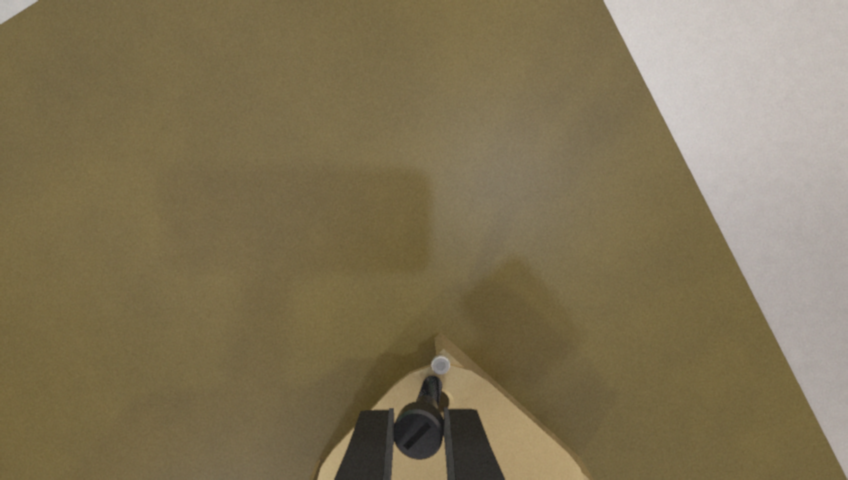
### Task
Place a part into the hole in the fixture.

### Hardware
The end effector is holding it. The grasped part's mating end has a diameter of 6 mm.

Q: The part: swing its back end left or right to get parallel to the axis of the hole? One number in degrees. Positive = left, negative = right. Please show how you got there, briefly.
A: Tip at (432, 384)
20 mm back along its center line: (423, 416)
If it were straight, that would be at (435, 422)
The difference has a component of 12.2 px left
At about 4.11 px/mm, that's 12.2 / 4.11 = 3.0 mm
Its back end leans asin(3.0 / 20) = 9° that way, so its tip points right
Answer: -9

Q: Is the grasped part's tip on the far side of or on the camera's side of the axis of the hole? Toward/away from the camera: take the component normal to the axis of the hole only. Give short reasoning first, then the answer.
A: Tip at (432, 384), hole at (437, 403)
Gap along the axis ≈ 0.6 mm
Pushed straight in, it lands at (432, 383)
Its miss has a component of 20.0 px towards the camera
Scale that way ≈ 3.25 px/mm
Offset = 20.0 / 3.25 = 6.2 mm
Answer: Camera's side

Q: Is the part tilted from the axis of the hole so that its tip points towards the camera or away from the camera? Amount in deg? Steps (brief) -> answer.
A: Tip at (432, 384)
20 mm back along its center line: (423, 416)
If it were straight, that would be at (435, 422)
The difference has a component of 5.9 px towards the camera
At about 3.92 px/mm, that's 5.9 / 3.92 = 1.5 mm
Its back end leans asin(1.5 / 20) = 4° that way, so its tip points away from the camera
Answer: 4° away
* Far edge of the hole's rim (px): (438, 415)
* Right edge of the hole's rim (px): (449, 402)
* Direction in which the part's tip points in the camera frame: [0.14, -0.03, 0.99]
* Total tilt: 10°
